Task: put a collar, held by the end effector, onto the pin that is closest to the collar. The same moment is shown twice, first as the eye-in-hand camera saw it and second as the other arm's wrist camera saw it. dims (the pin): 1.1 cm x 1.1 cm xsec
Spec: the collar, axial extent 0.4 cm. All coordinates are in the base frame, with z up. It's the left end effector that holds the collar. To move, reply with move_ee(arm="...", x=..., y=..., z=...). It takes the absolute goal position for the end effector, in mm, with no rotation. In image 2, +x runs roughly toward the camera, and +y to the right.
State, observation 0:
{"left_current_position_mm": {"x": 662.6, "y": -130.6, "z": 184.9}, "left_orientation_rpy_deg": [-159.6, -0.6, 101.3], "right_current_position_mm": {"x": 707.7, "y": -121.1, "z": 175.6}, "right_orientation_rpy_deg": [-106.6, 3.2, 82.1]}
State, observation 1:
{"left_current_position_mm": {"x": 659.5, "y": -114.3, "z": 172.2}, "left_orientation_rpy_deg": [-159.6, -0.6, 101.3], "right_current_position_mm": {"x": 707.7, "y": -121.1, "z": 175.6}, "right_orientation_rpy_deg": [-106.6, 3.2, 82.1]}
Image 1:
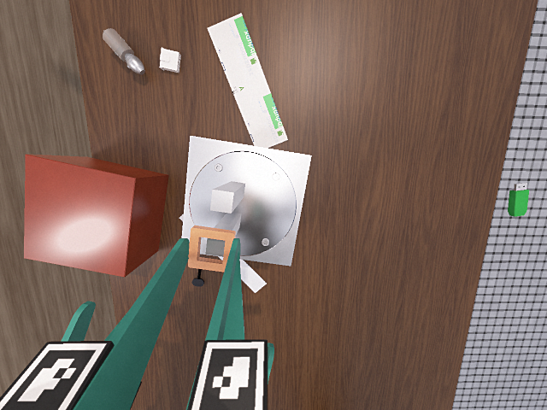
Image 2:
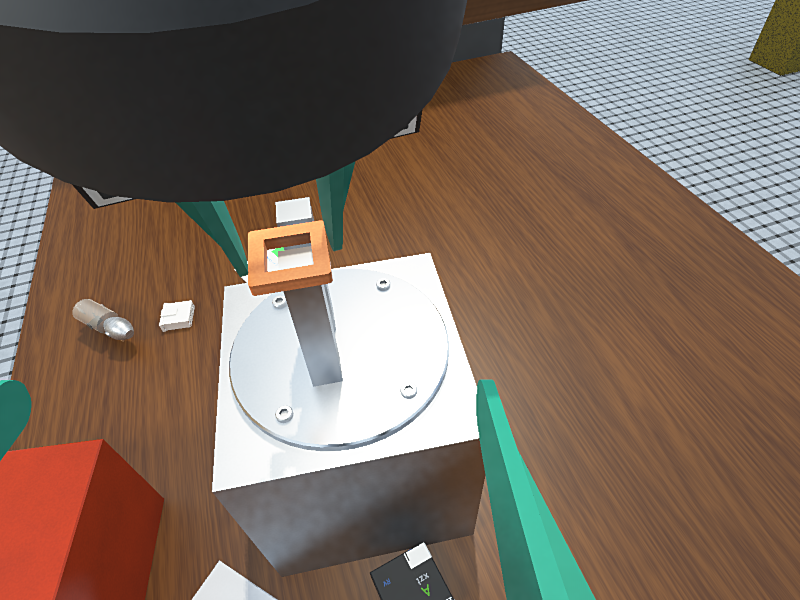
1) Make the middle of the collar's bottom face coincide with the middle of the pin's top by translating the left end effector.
move_ee(arm="left", x=658.7, y=-112.6, z=171.6)
